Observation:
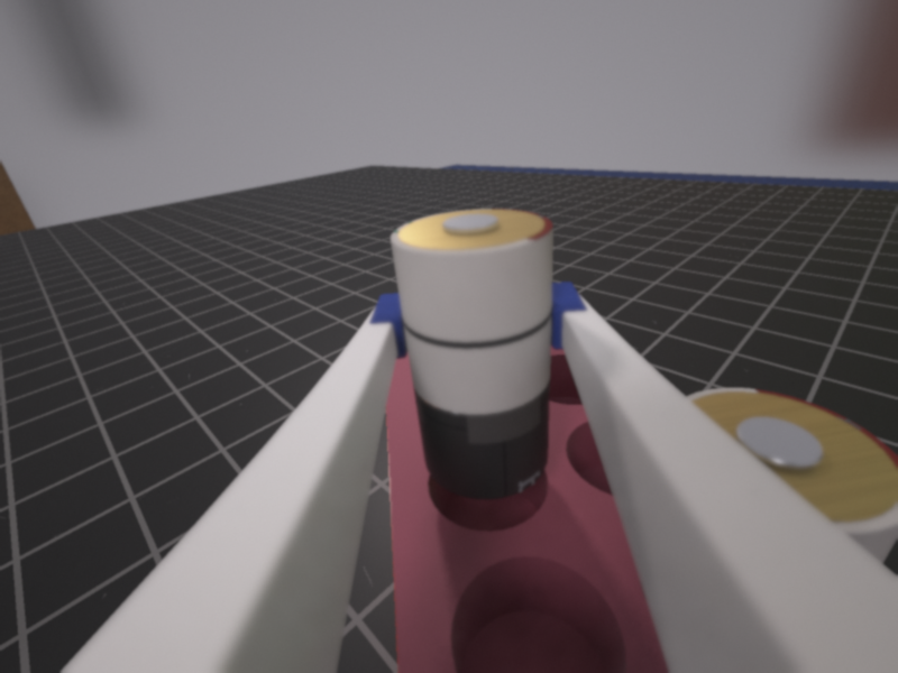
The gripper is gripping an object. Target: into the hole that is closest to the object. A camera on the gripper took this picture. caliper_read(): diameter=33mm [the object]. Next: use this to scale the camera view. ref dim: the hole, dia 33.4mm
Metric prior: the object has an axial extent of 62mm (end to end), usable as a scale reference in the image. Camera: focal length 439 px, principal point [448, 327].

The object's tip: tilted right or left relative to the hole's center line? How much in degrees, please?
0 degrees

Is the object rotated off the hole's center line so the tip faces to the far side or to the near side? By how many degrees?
0 degrees
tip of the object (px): [485, 451]
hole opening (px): [487, 479]
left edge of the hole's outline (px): [428, 481]
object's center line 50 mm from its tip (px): [473, 276]
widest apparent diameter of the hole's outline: 120 px
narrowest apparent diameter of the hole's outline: 92 px
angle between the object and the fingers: 90 degrees
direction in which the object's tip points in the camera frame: [0.09, 0.89, 0.46]
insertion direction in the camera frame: [0.08, 0.89, 0.46]
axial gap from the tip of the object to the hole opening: 10.3 mm
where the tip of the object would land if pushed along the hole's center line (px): [487, 479]
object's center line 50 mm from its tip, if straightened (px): [475, 276]
